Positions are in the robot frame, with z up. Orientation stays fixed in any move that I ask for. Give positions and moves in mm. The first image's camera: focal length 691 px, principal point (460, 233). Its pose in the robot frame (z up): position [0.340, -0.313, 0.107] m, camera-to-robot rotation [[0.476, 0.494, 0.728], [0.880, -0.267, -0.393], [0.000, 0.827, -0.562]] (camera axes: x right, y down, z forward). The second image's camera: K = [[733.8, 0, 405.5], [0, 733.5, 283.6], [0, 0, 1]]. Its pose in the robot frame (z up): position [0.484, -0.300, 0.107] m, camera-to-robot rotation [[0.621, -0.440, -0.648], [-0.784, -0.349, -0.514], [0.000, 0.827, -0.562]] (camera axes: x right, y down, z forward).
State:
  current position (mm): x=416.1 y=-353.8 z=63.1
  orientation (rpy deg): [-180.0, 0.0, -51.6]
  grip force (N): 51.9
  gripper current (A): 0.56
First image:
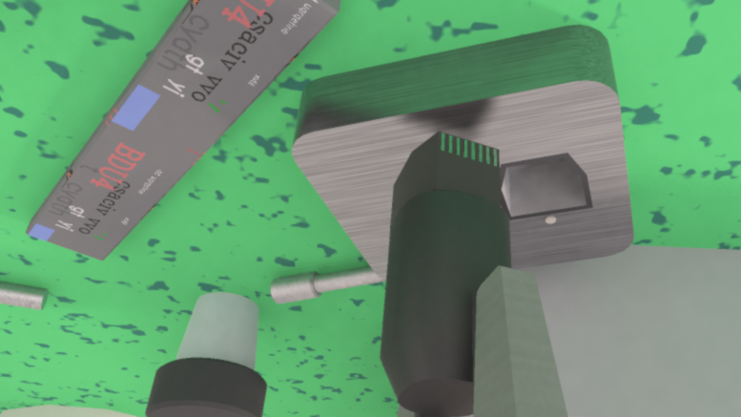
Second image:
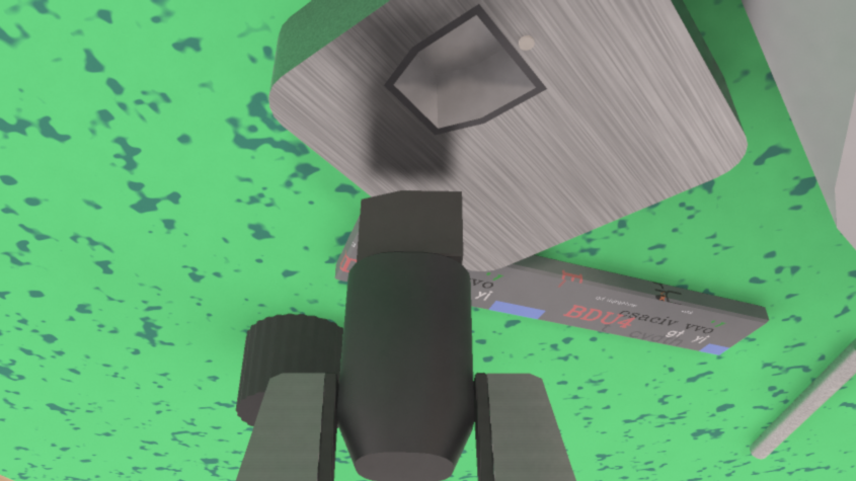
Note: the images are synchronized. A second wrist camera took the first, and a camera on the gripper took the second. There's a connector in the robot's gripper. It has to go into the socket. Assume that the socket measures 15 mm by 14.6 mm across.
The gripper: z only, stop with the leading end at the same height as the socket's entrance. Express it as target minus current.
x=0.0 y=0.0 z=-7.2
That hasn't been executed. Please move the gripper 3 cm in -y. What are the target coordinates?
x=416.1 y=-383.8 z=63.1
